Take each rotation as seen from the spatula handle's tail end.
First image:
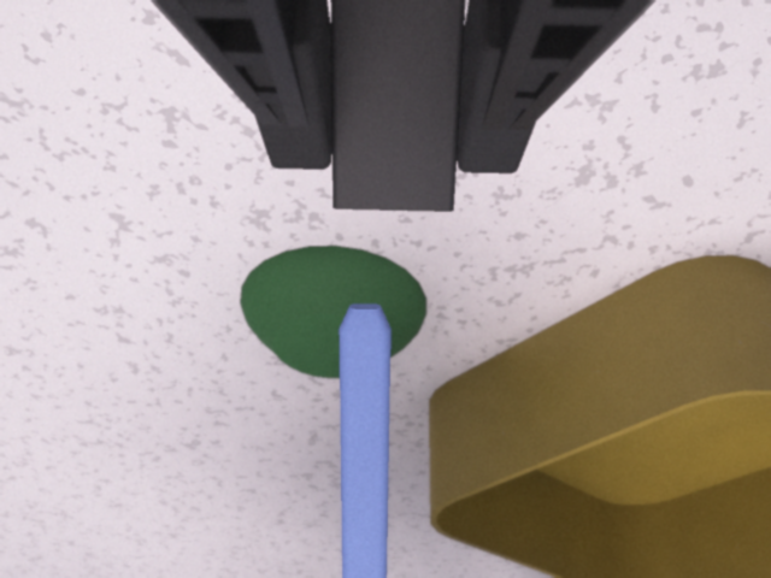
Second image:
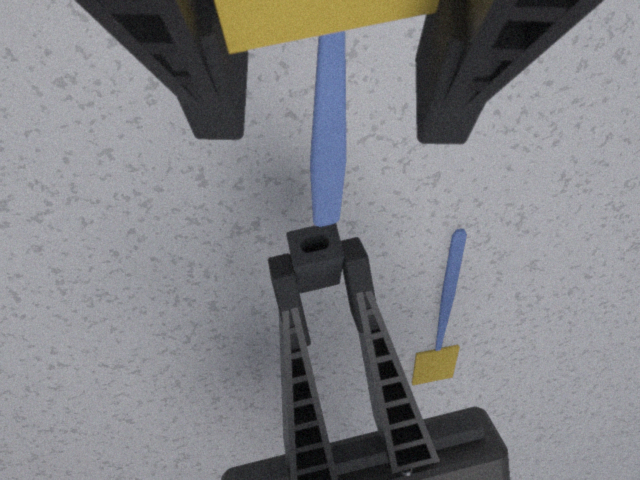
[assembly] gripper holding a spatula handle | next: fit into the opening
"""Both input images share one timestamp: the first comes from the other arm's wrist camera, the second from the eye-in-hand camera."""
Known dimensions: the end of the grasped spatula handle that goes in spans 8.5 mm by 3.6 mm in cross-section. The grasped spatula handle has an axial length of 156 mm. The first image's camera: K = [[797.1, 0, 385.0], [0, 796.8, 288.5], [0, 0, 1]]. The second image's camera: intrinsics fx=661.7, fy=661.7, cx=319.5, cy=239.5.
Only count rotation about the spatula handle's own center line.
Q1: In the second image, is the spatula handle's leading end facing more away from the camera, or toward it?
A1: away

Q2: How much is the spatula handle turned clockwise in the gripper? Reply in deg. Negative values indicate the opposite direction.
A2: -13.7

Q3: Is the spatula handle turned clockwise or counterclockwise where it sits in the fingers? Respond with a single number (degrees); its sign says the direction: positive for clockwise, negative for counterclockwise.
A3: -13.7
